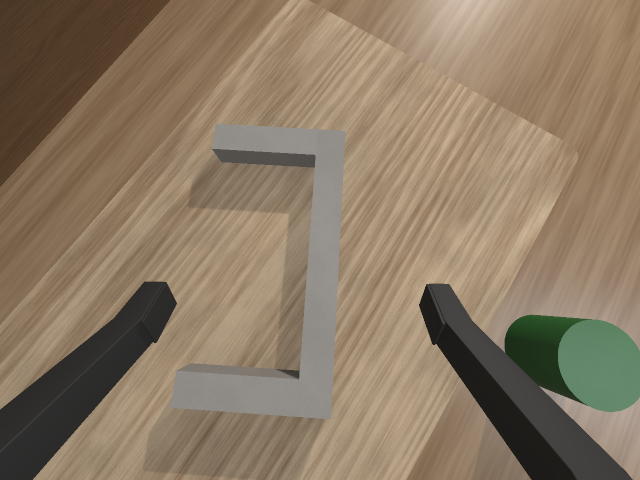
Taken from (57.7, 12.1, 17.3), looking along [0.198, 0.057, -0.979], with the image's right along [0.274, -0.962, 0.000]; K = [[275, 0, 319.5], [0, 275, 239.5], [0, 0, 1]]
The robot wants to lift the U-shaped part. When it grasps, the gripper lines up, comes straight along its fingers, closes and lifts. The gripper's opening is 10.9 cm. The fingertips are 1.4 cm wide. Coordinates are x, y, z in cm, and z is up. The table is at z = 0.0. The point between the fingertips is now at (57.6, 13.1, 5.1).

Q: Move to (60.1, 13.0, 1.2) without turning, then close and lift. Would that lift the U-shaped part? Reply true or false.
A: true
